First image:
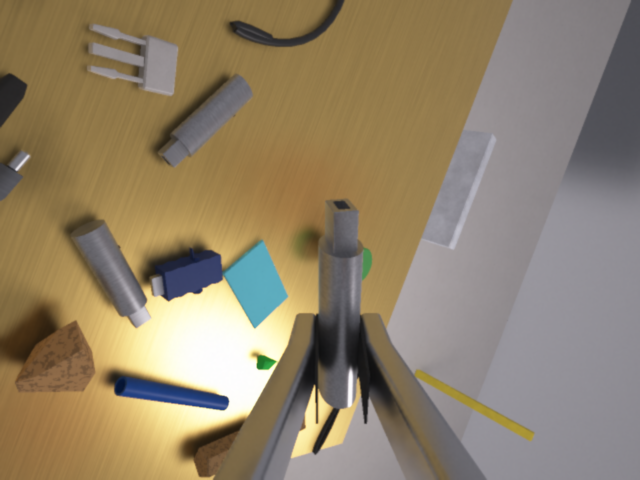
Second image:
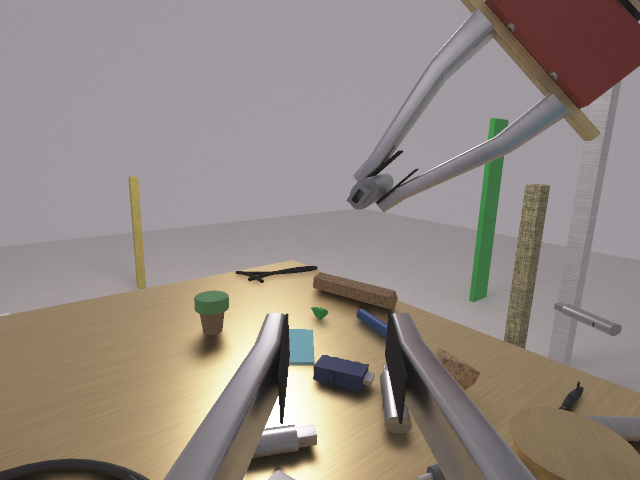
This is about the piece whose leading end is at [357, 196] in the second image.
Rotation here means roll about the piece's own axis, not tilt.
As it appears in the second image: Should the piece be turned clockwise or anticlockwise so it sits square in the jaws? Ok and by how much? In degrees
clockwise, 13 degrees
